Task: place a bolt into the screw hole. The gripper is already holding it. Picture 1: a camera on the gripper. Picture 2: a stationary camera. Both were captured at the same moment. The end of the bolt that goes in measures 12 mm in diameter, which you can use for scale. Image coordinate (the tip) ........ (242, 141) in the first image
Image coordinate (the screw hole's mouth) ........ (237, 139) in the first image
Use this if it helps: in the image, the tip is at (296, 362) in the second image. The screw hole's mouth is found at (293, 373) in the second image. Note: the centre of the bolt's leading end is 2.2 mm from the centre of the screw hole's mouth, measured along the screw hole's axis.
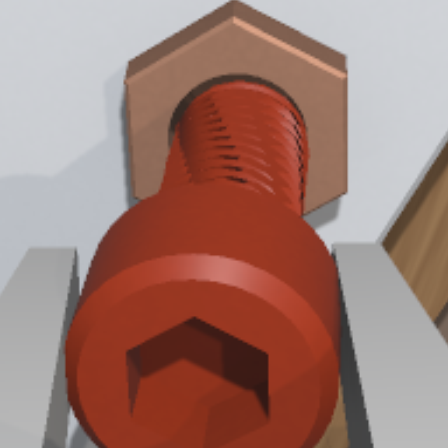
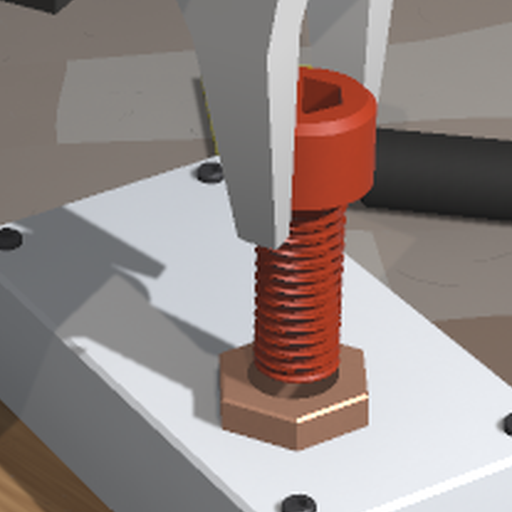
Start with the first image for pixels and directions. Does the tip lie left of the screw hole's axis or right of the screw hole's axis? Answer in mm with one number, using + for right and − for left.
0.4
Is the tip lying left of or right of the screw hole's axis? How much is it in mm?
right, 0.4 mm
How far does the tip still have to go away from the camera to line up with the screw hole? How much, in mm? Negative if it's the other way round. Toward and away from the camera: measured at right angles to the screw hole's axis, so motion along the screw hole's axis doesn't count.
0.8
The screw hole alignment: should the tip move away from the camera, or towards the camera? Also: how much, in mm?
away, 0.8 mm
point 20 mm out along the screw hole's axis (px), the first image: (232, 242)
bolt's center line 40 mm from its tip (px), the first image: (198, 386)
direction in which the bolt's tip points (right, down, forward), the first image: [0.10, -0.45, 0.89]
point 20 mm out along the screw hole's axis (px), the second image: (293, 247)
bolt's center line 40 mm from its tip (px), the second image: (305, 95)
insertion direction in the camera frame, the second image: [0.03, 0.83, 0.55]
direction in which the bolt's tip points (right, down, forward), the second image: [0.00, 0.86, 0.51]
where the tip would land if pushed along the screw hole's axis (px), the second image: (296, 376)
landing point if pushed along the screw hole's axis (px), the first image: (242, 131)
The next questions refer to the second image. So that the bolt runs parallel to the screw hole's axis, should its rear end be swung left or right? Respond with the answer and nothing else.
left
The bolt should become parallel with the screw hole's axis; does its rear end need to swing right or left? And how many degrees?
left, 1.6°
